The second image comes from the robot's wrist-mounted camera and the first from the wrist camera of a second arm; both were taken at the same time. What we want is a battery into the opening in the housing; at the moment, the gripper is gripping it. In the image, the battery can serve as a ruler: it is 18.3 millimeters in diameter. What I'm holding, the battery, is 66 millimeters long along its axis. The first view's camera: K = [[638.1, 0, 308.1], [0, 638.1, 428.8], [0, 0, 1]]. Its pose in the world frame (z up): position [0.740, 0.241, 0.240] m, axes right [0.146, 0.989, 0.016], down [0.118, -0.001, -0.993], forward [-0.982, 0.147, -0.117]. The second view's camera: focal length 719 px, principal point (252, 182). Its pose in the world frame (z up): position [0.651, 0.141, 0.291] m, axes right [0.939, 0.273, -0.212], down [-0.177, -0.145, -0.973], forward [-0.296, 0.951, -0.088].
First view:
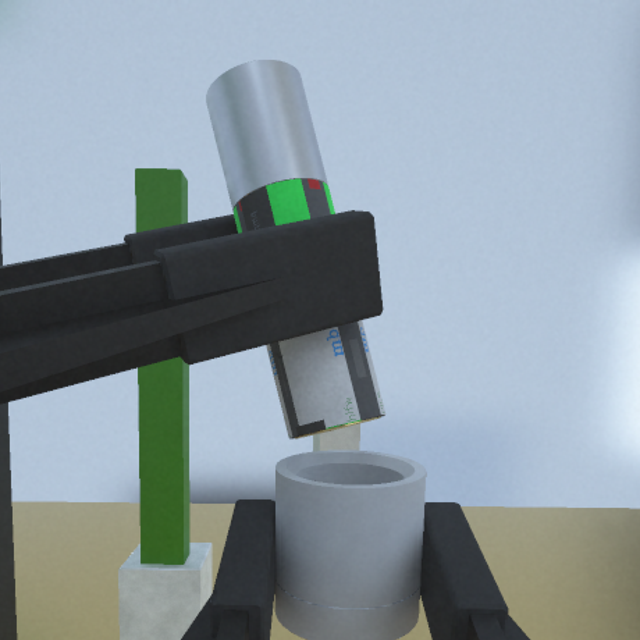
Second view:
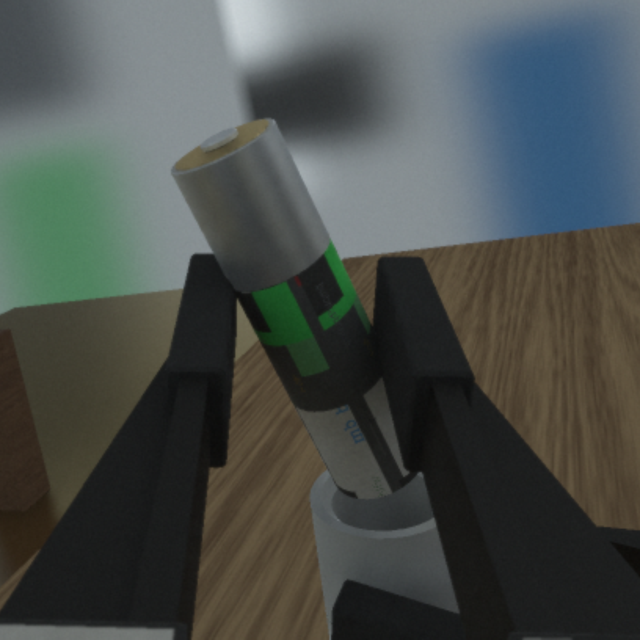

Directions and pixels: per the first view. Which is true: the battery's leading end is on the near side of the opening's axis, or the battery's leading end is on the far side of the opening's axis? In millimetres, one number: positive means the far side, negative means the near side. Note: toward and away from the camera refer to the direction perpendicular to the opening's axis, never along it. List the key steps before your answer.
The first view: tip at (337, 428), opening at (350, 467)
The second view: tip at (380, 460), opening at (384, 490)
Let g be the gap along the axis, d the offset away from the first view's camera, and s the offset to the right in the first view
s ≈ -2.5 mm
In the first view it looks 7.0 mm out along the axis: 0.97 g + 0.25 d = 7.0
In the second view it looks -0.1 mm across the axis (right is positive): -0.93 d + 0.36 s = -0.1
Solving: g = 7.4 mm, d = -0.9 mm
Answer: -0.9
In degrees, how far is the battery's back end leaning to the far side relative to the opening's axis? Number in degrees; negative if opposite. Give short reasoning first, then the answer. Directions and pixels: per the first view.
If it were straight, the battery would be seen about 79° from end-on
It's seen about 91° from end-on
Its back end leans 91 - 79 = 12° to the far side, so its tip points to the near side
Answer: 12
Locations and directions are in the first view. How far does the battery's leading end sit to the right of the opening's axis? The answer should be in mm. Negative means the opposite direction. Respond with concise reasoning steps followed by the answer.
Tip at (337, 428), opening at (350, 467)
Gap along the axis ≈ 7.4 mm
Pushed straight in, it lands at (336, 467)
Its miss has a component of 13.4 px left
Scale that way ≈ 5.38 px/mm
Offset = 13.4 / 5.38 = 2.5 mm
Answer: -2.5
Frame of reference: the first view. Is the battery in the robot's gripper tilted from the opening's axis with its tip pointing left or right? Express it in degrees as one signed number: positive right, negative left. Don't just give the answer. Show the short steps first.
Tip at (337, 428)
50 mm back along its center line: (272, 167)
If it were straight, that would be at (344, 136)
The difference has a component of 74.8 px left
At about 5.64 px/mm, that's 74.8 / 5.64 = 13.3 mm
Its back end leans asin(13.3 / 50) = 15° that way, so its tip points right
Answer: 15
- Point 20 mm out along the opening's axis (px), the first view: (353, 359)
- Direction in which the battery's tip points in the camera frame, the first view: [0.24, 0.97, -0.03]
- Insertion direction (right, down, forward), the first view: [-0.01, 0.98, 0.20]
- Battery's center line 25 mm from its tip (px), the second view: (324, 349)
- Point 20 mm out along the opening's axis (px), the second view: (371, 388)
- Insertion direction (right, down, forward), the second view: [0.14, 0.98, 0.13]
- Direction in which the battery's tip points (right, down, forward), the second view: [0.43, 0.87, 0.25]
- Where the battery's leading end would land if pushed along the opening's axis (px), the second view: (385, 499)
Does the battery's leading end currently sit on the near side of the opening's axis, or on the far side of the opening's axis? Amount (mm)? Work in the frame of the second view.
2.6 mm to the near side
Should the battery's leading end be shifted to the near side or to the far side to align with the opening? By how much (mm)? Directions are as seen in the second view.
2.6 mm to the far side
